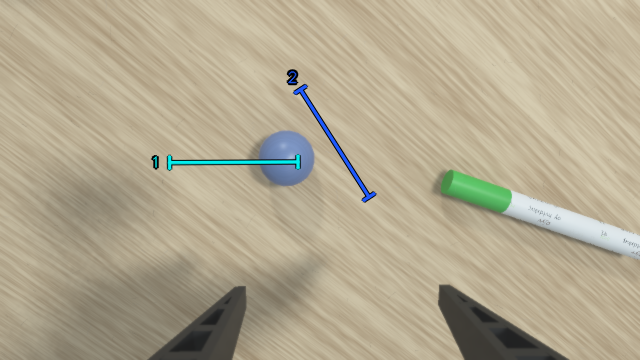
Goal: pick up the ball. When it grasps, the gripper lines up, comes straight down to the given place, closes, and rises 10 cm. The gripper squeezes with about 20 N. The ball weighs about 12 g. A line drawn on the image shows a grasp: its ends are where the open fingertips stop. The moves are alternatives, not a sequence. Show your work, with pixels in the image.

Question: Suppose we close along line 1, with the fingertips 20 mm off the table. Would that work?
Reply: Open fingertips: (169, 162) and (298, 161)
Way in: a finger hits the ball at (297, 163).
Answer: No.

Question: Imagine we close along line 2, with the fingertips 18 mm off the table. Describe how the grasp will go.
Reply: Open fingertips: (300, 89) and (369, 196)
Way in: clear.
Between the pads: nothing. They close 8 mm to the side of it.
Answer: The fingers miss it, and close on air.
